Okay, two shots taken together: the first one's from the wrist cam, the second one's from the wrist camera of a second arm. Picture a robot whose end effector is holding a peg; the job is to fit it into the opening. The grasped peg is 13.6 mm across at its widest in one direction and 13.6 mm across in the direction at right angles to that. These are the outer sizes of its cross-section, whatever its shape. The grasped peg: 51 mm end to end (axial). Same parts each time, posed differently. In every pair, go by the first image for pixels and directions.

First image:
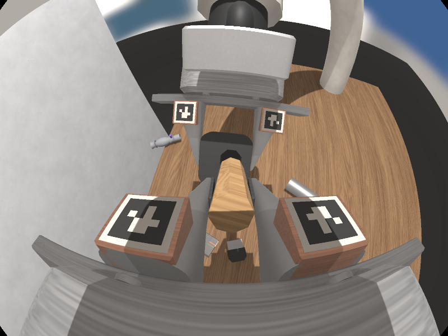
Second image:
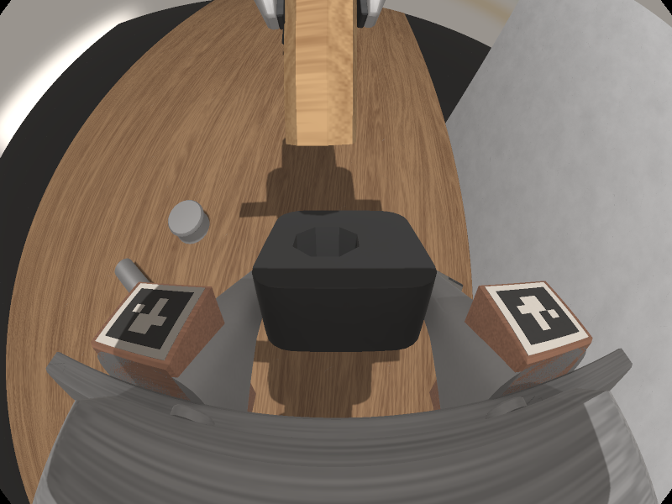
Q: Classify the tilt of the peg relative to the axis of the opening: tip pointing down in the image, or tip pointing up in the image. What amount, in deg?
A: 0°

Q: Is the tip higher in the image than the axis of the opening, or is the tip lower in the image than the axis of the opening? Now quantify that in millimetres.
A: 0.4 mm lower

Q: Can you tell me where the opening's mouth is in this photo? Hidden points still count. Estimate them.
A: [230, 160]

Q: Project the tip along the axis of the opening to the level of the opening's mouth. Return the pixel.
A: [231, 160]

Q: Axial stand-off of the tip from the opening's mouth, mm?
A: 22.7 mm

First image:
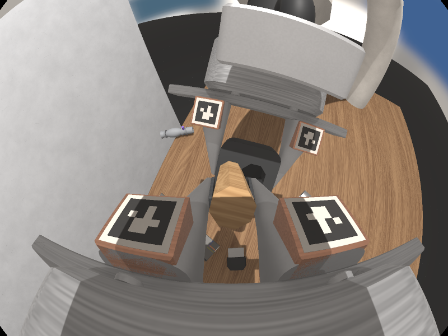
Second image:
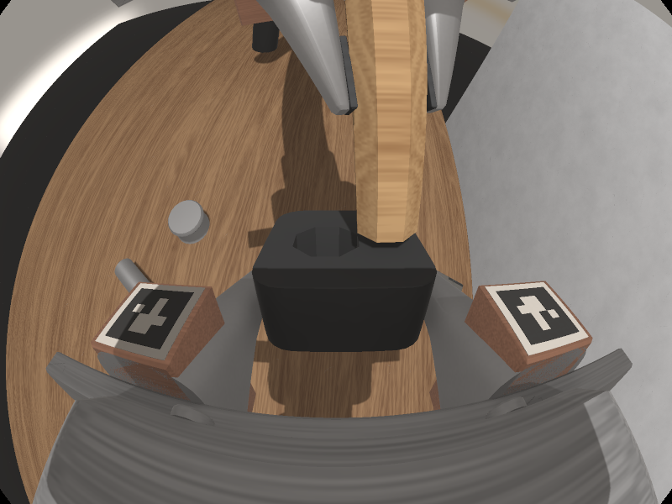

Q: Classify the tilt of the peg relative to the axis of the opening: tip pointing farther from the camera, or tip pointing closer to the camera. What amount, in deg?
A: 7° farther

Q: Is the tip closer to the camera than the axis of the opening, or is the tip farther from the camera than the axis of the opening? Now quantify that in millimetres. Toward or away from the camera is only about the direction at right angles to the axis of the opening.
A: 2.7 mm closer

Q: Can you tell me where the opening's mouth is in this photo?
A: [252, 176]

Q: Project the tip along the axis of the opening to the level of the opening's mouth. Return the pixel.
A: [230, 171]

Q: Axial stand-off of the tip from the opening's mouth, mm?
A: 3.9 mm

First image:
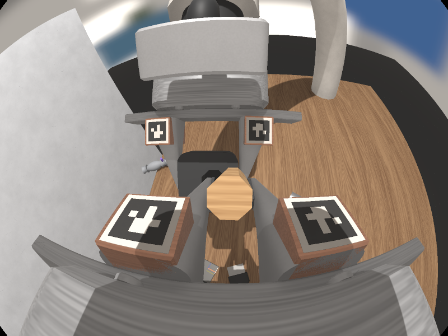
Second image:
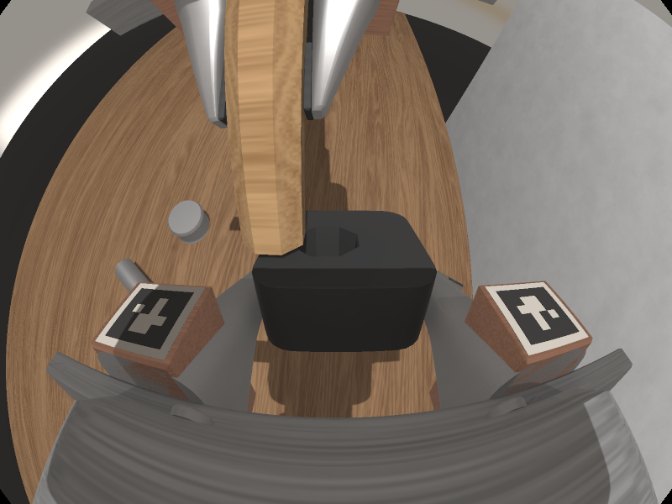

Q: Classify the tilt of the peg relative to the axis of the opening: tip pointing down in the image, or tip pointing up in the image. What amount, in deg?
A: 6° down

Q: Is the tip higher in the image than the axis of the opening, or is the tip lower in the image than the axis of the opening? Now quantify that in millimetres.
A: 2.7 mm higher

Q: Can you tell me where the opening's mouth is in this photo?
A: [213, 182]

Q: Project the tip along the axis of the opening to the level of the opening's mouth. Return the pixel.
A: [232, 178]

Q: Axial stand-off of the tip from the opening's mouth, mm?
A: 2.3 mm
